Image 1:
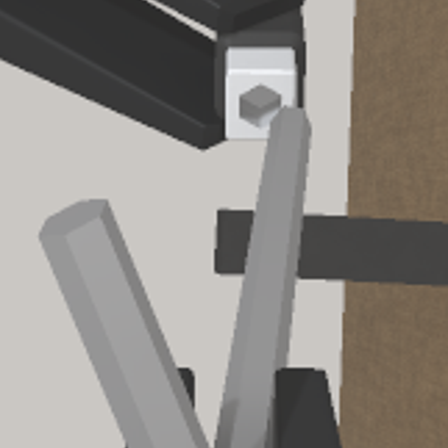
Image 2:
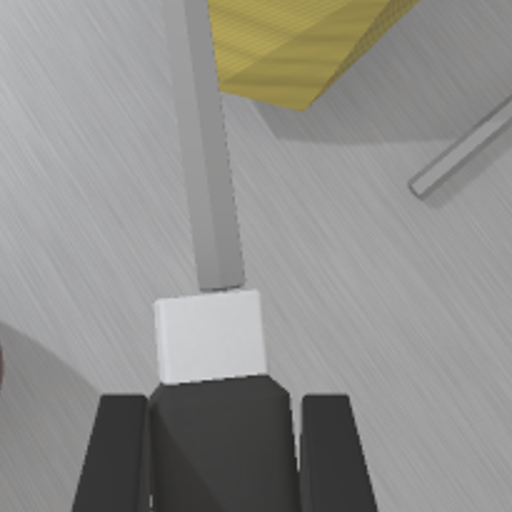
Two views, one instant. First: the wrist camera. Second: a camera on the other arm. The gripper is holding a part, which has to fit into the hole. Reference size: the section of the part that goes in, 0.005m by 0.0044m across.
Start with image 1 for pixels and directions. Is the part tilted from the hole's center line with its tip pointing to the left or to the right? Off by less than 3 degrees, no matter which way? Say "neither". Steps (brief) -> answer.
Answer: Tip at (291, 122)
50 mm back along its center line: (261, 342)
If it were straight, that would be at (309, 369)
The difference has a component of 47.0 px to the left
At about 11.33 px/mm, that's 47.0 / 11.33 = 4.1 mm
Its rear end leans asin(4.1 / 50) = 5° that way, so its tip points to the right
Answer: Right
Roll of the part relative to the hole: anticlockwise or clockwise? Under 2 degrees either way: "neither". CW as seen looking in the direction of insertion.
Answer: Anticlockwise
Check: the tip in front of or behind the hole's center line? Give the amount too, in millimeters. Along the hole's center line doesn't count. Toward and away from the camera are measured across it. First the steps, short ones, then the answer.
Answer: Image 1: tip at (291, 122), hole at (260, 106)
Image 2: tip at (222, 288), hole at (206, 294)
Let g be the gap along the axis, d the offset away from image 1's camera, and s the offset to the right in image 1
s ≈ 3.6 mm
In image 1 it looks 2.1 mm out along the axis: 0.42 g + 0.91 d - 0.02 s = 2.1
In image 2 it looks 0.4 mm out along the axis: 1.0 g + 0.01 s = 0.4
Solving: g = 0.4 mm, d = 2.2 mm
Answer: Behind, 2.2 mm
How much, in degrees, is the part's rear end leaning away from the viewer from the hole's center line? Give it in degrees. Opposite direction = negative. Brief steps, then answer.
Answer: If it were straight, the part would be seen about 25° from end-on
It's seen about 23° from end-on
Its rear end leans 25 - 23 = 2° toward the viewer, so its tip points away from the viewer
Answer: -2
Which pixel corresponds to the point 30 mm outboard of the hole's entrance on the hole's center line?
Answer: (264, 232)
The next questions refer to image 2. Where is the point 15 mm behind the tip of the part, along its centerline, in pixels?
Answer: (201, 128)
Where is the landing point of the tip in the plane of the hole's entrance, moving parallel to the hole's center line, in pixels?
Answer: (223, 292)
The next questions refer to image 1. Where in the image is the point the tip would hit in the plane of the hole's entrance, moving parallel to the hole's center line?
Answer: (291, 121)
